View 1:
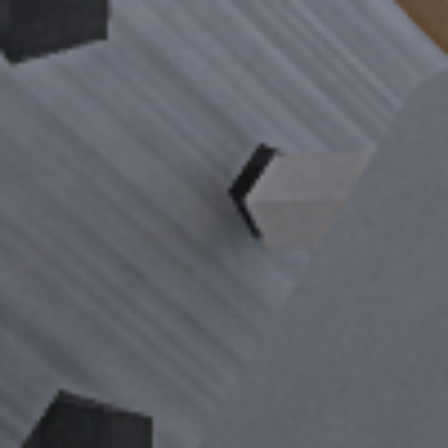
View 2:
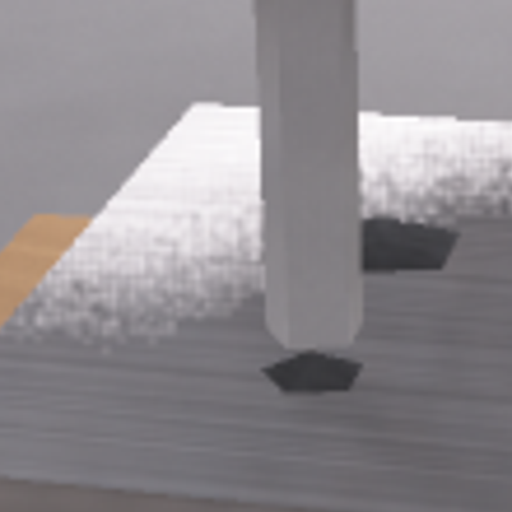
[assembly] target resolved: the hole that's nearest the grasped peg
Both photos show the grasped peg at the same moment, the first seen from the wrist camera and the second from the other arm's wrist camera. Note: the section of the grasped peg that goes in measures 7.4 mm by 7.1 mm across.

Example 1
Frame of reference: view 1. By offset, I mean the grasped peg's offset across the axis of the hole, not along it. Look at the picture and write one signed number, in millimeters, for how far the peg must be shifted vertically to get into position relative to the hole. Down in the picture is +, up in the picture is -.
-0.9 mm
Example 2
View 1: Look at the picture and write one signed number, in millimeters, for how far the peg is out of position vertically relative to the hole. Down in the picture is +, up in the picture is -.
+0.9 mm
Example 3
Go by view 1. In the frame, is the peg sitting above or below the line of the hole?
Below
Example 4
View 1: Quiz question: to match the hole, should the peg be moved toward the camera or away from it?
Away from it
